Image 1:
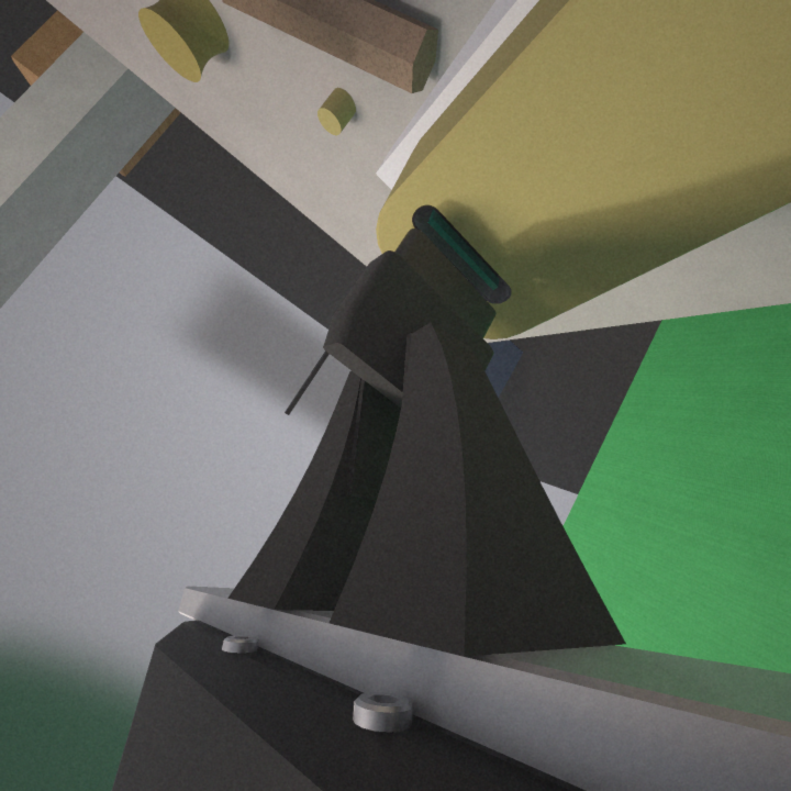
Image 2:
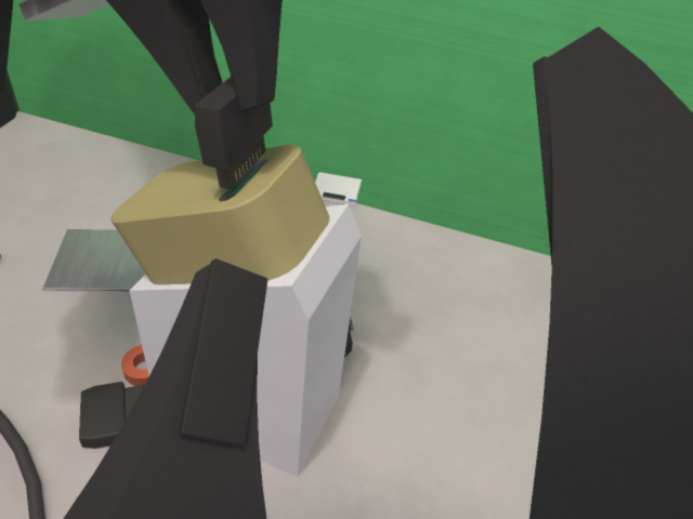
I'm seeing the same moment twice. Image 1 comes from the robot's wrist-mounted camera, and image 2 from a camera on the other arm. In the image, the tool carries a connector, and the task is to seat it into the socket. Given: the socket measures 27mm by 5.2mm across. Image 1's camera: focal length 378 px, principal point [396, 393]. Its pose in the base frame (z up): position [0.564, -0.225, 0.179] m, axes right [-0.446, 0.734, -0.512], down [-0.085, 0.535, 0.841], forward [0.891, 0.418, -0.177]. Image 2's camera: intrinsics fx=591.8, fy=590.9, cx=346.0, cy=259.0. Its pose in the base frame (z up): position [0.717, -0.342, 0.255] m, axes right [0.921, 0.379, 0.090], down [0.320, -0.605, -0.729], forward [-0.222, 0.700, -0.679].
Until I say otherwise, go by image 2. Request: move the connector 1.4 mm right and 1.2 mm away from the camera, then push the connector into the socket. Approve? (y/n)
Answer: No. That move goes the wrong way. Tilt the connector's back end 14° left and 15° away from the camera, pivoting on its leading end. Move the connector 1.4 mm left and 1.2 mm away from the camera. Then guide it straight in.
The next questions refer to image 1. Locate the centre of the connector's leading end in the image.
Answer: [454, 275]
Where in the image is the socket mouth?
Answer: [464, 258]
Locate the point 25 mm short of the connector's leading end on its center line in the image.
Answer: [396, 373]
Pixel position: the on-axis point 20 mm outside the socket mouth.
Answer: [447, 323]
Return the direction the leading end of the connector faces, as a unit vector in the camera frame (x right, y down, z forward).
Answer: [0.48, -0.83, 0.29]
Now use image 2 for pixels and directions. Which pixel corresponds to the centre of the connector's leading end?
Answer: [243, 168]
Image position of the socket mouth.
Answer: [244, 179]
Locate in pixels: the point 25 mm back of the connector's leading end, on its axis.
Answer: [232, 99]
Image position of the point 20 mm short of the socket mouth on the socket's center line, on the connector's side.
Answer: [218, 126]
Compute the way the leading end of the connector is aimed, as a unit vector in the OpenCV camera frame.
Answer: [0.02, 0.74, 0.67]
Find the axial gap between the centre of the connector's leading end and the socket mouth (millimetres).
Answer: 4.1 mm
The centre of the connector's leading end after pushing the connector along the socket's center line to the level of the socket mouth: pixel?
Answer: [248, 178]
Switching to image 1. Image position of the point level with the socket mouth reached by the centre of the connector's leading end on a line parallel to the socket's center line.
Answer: [457, 263]
